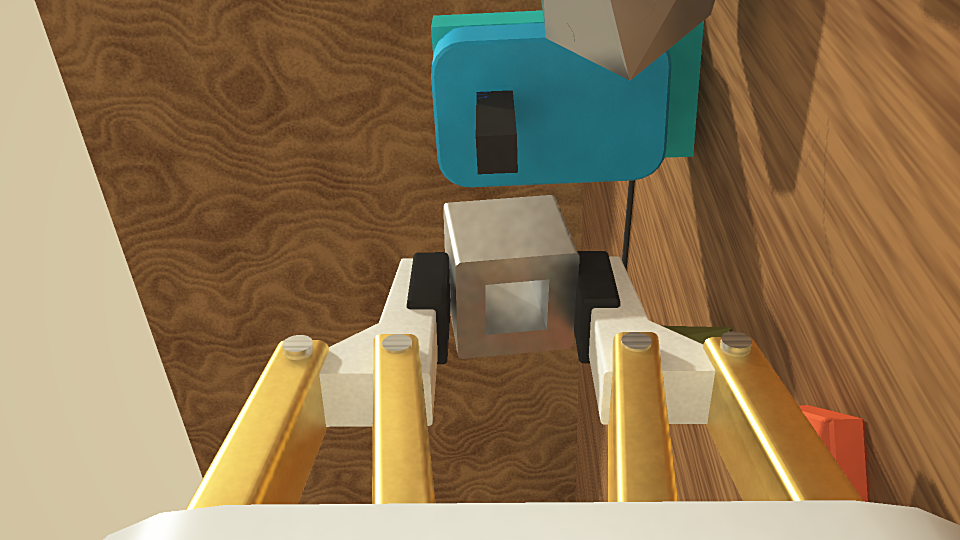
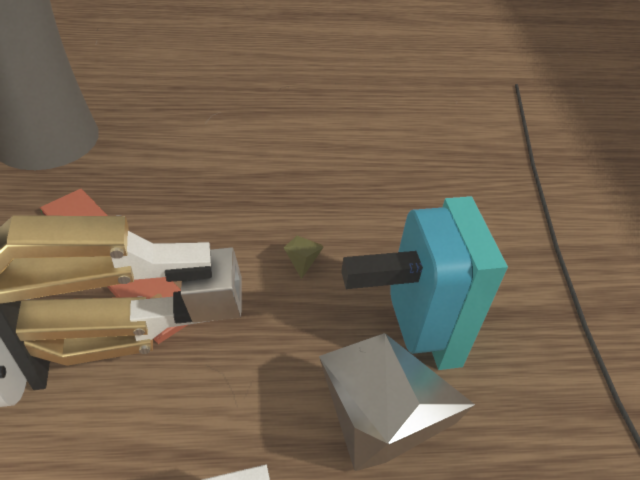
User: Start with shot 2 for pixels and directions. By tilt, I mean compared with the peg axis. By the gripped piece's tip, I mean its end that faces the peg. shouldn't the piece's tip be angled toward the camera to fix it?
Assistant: no
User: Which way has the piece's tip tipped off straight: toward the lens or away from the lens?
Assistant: Toward the lens, by 9.7°.
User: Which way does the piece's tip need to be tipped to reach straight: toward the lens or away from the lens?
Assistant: Away from the lens, by 9.7°.
